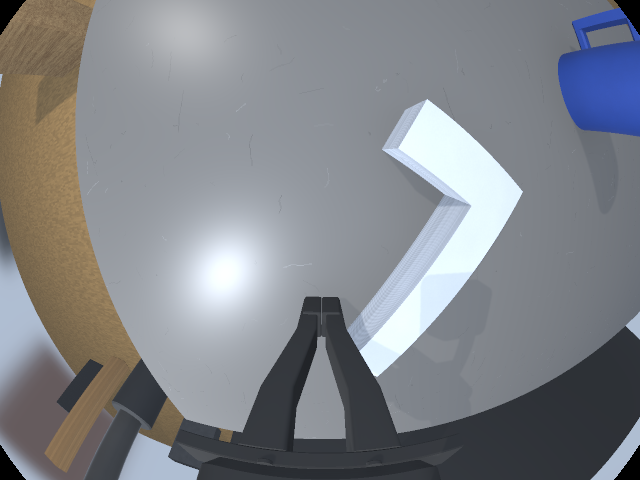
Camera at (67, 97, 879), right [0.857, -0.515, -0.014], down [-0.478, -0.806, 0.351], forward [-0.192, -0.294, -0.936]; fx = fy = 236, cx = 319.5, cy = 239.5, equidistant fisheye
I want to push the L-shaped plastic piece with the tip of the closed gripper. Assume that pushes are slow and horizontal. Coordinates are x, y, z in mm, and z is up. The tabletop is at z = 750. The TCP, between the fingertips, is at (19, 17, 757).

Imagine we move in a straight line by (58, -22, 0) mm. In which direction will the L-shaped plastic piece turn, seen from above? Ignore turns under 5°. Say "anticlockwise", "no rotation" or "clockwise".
anticlockwise
